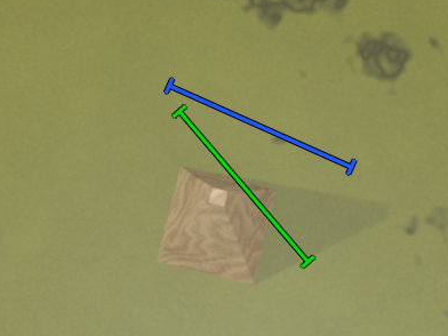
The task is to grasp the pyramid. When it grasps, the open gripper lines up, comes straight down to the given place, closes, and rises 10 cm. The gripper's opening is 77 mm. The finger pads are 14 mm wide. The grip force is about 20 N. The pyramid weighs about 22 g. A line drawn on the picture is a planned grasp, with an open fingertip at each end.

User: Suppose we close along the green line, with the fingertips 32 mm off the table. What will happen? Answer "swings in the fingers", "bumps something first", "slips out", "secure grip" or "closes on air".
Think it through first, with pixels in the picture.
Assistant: Open fingertips: (179, 111) and (307, 261)
Way in: clear.
The fingers overlap it by 17 mm from their tips.
They meet a corner or a slope.
That's too steep for friction to hold.
Answer: slips out
